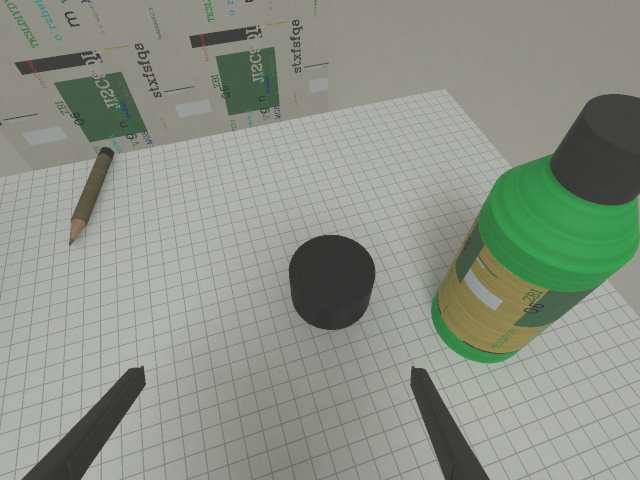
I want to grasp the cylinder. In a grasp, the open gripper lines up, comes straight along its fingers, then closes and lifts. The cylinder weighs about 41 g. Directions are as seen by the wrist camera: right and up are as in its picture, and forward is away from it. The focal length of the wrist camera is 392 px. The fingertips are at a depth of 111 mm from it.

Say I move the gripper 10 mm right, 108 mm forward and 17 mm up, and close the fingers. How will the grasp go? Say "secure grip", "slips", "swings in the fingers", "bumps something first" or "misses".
secure grip

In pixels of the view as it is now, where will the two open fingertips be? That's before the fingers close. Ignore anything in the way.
(249, 278) and (383, 279)

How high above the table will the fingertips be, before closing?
18 mm
